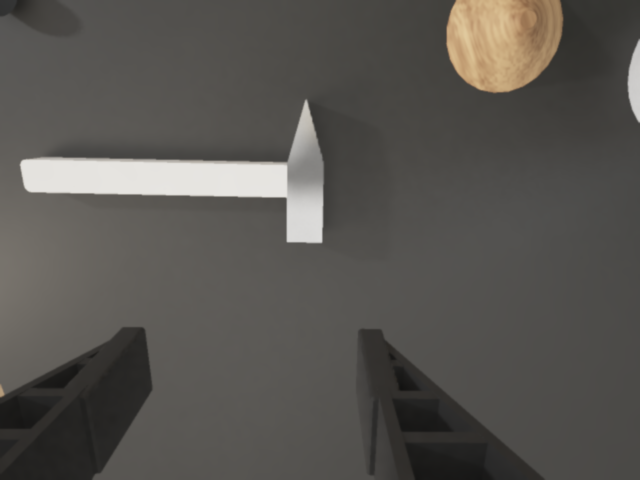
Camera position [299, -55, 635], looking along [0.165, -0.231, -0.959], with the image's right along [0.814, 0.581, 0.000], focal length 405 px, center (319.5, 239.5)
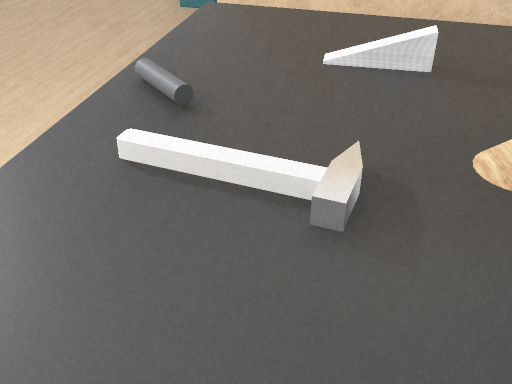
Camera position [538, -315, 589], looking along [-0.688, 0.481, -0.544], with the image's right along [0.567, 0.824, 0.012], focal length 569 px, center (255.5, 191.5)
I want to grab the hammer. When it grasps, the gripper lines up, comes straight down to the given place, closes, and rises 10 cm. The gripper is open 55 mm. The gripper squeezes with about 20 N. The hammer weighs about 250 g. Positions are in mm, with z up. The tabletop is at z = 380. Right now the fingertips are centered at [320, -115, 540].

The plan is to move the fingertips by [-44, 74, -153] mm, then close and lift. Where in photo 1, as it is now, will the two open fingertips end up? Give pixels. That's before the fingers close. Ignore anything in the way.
[252, 73] and [349, 74]

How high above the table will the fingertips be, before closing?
7 mm

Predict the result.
The fingers miss it, and close on air.
